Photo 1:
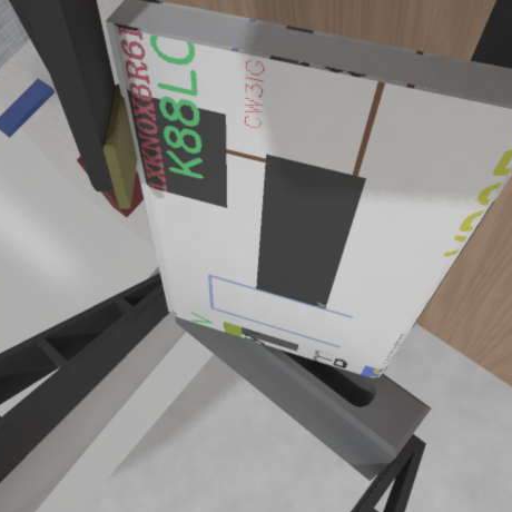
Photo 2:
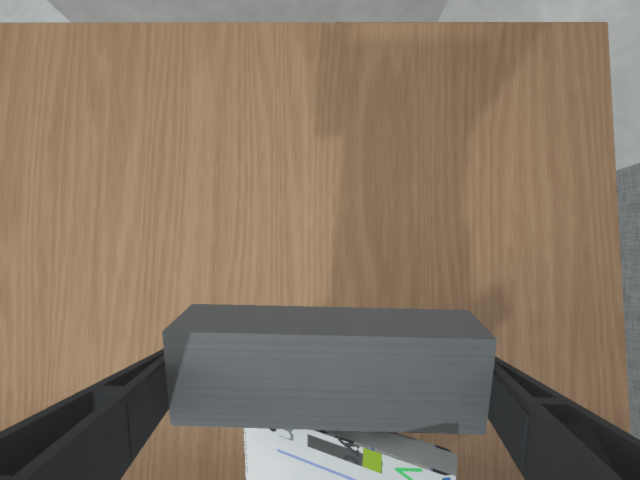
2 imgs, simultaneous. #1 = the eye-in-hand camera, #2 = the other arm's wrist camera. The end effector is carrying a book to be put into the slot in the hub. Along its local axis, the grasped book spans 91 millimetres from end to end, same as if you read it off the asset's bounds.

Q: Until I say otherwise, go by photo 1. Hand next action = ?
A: Twist the book 22° clockwise, as seen from its tail end. Shift the book 0.16 cm to the right and 0.24 cm away from the viewer. Then guide it straight in.

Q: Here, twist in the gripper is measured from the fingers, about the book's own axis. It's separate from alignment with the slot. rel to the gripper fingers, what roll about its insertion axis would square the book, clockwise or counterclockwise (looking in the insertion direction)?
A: counterclockwise

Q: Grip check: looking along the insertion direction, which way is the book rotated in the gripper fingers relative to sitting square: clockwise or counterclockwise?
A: Clockwise
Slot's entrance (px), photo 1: (280, 331)
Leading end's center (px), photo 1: (275, 333)
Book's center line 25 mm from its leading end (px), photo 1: (282, 289)
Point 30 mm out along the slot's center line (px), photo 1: (289, 278)
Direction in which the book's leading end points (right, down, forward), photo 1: [0.00, 0.50, 0.86]
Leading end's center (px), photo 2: (338, 426)
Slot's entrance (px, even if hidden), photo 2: (338, 412)
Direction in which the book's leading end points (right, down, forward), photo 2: [0.01, -0.98, -0.19]
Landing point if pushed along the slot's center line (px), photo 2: (338, 418)
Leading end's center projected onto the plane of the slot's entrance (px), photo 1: (274, 337)
